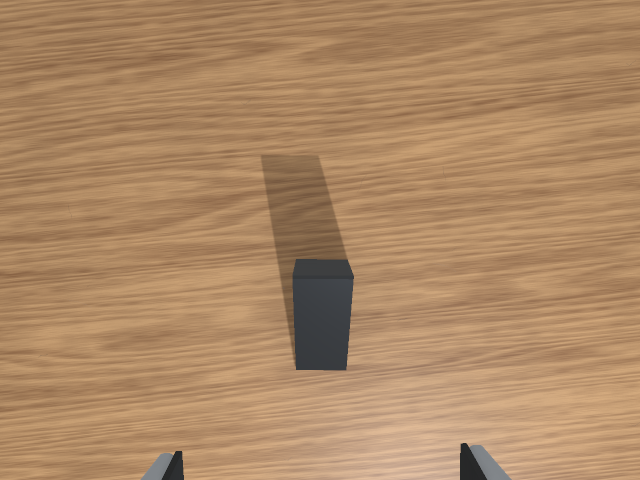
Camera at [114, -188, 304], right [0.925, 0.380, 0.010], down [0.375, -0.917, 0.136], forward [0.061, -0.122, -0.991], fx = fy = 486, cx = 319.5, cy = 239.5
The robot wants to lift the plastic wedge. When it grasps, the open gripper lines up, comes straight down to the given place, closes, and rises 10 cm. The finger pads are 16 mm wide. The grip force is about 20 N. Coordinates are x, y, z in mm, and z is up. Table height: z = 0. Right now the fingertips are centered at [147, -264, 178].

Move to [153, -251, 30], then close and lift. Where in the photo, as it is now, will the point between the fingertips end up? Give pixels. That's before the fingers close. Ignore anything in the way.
[336, 300]

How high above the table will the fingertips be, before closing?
30 mm

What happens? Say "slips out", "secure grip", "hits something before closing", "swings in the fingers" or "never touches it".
secure grip
